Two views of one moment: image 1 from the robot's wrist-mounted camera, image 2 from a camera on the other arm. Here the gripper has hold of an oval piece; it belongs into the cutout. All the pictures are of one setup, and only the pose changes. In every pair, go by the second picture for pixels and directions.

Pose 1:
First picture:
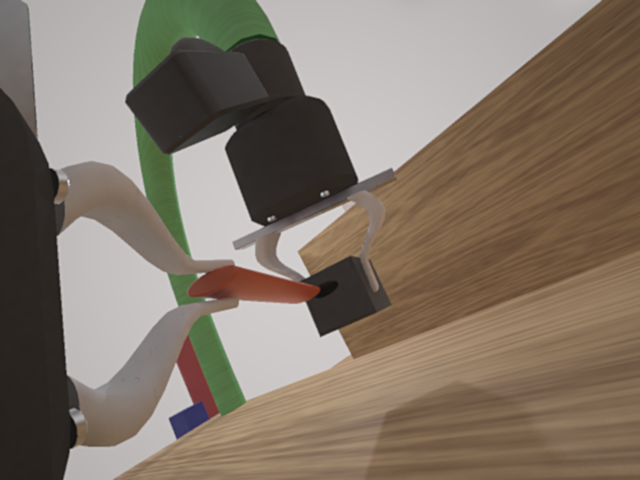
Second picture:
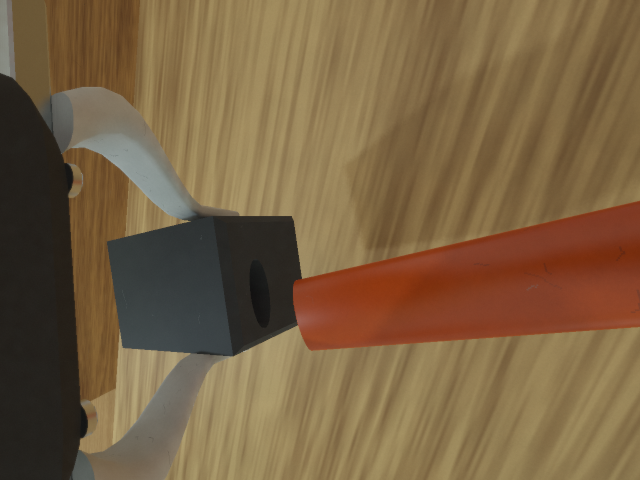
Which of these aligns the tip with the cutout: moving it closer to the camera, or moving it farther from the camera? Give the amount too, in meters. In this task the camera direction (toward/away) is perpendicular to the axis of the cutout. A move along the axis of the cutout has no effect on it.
closer, 0.001 m
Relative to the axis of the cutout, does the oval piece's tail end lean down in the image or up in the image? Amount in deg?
up, 6 degrees
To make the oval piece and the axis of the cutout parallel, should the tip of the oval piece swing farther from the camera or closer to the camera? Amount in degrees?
closer, 4 degrees
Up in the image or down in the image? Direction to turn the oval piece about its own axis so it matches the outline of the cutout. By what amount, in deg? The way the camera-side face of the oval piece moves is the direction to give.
down, 1 degree

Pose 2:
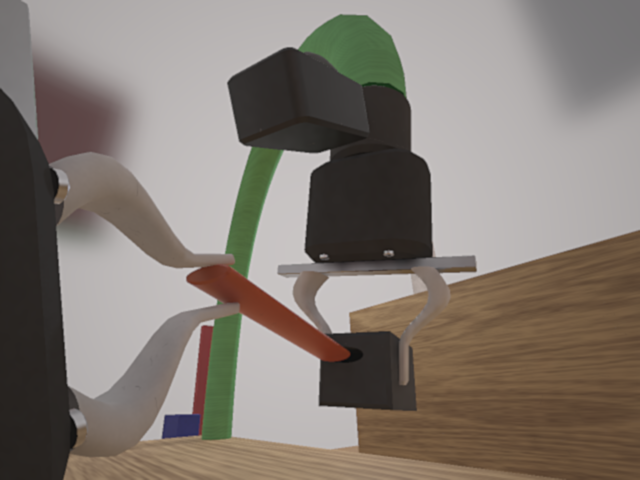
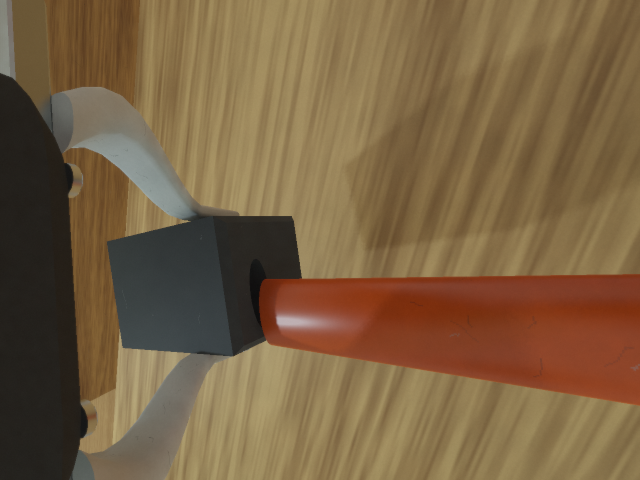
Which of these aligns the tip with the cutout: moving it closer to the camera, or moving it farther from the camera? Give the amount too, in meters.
closer, 0.001 m
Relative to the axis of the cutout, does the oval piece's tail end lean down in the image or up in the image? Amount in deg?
down, 3 degrees
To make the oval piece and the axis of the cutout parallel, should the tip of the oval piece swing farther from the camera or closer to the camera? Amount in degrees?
closer, 7 degrees
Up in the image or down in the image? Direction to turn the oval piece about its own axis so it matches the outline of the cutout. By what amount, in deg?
0 degrees
